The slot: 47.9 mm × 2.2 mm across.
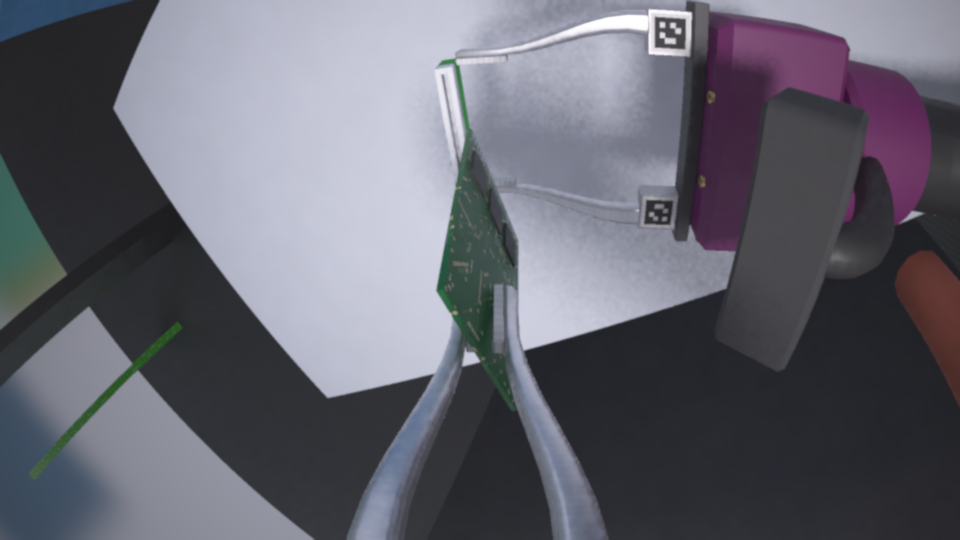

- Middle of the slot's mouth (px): [454, 133]
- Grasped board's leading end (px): [494, 188]
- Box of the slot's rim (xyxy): [441, 73, 466, 188]
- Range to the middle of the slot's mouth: 18.2 cm
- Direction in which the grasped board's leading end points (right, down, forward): [0.06, -0.68, 0.73]
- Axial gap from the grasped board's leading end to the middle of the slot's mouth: 31.3 mm
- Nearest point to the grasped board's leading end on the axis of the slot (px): [445, 162]
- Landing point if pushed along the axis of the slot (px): [496, 156]
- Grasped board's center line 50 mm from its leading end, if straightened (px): [490, 275]
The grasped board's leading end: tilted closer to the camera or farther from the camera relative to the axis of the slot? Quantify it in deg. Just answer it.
Closer, 8°
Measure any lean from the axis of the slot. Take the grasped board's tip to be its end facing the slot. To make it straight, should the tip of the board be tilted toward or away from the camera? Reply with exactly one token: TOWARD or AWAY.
AWAY
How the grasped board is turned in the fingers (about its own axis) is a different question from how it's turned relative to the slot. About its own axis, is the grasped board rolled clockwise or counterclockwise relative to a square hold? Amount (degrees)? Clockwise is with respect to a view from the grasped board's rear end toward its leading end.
Counterclockwise, 21°
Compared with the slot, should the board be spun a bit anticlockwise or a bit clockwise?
clockwise
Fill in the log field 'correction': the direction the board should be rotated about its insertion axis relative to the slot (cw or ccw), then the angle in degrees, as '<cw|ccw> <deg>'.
cw 12
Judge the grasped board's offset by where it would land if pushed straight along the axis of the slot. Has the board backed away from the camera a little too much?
Yes
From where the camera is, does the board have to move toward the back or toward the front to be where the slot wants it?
front
